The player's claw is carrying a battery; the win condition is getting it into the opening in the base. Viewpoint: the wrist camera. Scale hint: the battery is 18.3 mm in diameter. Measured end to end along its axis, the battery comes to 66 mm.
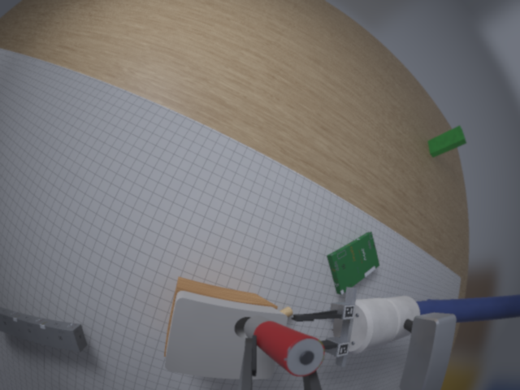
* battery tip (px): (257, 328)
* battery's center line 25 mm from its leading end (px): (270, 336)
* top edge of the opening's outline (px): (246, 316)
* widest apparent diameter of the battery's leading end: 26 px
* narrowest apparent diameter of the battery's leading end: 24 px
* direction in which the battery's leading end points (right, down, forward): [-0.30, 0.40, 0.87]
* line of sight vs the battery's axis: 21°
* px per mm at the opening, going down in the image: 1.1
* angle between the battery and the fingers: 50°
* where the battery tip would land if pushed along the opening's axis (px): (247, 318)
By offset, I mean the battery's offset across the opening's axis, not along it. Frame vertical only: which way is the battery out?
Toward the top
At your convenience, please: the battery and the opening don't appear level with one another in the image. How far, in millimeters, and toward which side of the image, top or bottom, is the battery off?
Toward the top, 8.5 mm
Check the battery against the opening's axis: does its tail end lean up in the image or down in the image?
up
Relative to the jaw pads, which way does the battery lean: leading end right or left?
left
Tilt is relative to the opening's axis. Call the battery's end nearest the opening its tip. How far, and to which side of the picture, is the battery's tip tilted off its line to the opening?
3° to the right
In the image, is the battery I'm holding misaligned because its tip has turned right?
Yes
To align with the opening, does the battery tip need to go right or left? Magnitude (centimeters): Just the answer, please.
0.07 cm left
